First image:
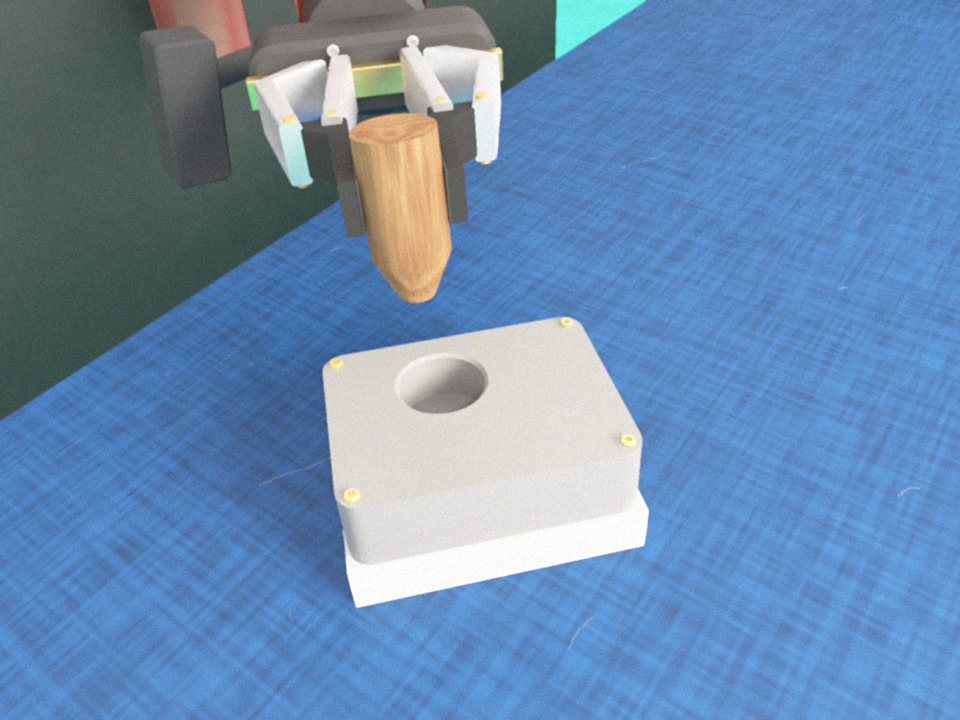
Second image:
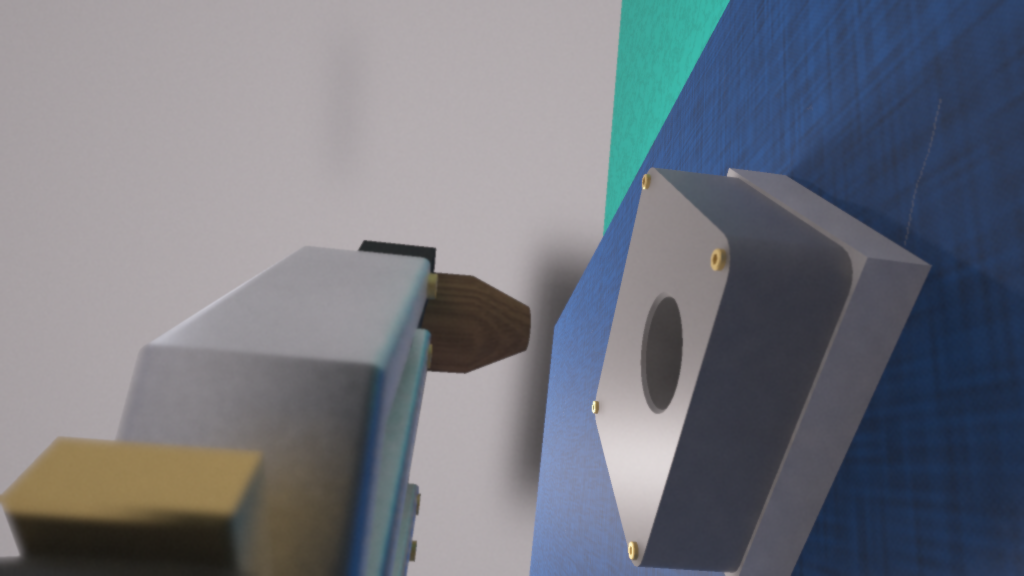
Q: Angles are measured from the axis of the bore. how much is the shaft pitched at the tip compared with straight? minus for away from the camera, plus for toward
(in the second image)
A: -4°
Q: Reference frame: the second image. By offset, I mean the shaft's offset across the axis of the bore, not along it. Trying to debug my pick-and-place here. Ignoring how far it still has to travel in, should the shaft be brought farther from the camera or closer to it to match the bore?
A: Farther
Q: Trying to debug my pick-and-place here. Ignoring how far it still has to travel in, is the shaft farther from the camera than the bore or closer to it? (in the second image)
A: Closer
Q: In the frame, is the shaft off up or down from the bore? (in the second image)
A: up
